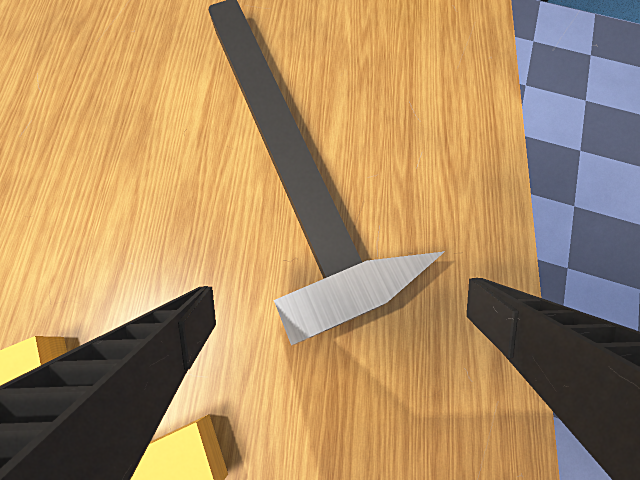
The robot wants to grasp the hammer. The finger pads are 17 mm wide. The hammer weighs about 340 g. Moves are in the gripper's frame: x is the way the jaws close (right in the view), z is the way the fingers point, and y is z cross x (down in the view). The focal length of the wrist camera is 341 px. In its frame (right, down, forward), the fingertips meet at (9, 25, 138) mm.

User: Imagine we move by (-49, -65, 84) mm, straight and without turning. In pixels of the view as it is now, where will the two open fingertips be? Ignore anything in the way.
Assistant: (161, 149) and (332, 144)

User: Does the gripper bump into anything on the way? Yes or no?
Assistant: No
